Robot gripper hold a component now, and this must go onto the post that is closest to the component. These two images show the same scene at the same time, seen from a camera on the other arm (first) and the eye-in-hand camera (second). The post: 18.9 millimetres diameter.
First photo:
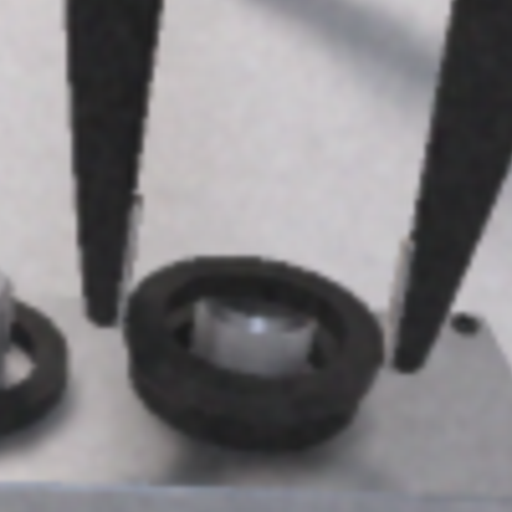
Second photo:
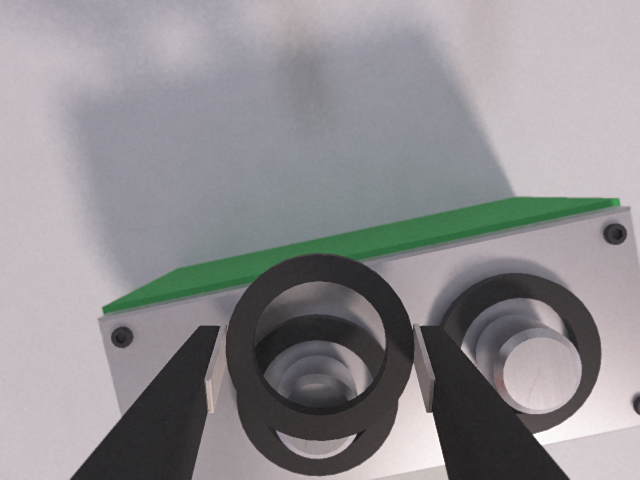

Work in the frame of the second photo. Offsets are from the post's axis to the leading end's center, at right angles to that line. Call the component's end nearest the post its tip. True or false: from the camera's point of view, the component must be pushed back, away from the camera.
True
